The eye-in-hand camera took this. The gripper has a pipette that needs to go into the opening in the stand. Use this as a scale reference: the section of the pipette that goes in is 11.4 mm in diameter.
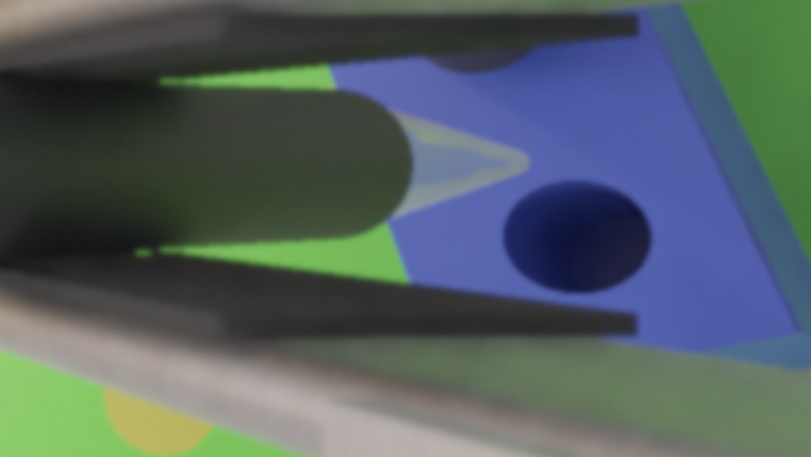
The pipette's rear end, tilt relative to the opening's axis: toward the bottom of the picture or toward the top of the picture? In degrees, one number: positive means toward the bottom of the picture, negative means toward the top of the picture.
7
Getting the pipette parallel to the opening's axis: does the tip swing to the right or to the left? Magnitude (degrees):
12 deg left
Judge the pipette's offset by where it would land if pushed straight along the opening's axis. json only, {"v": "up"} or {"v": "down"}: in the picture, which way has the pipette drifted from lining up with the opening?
{"v": "up"}
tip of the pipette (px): [515, 161]
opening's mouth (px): [574, 236]
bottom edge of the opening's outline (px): [587, 294]
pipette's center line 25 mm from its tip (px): [368, 163]
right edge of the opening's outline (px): [651, 228]
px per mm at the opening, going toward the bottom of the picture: 9.7
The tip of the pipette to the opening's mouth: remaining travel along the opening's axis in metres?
Can't tell exactly from nearly end-on: probably 0.0080 to 0.0270 m. A side view would help.
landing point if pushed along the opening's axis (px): [568, 191]
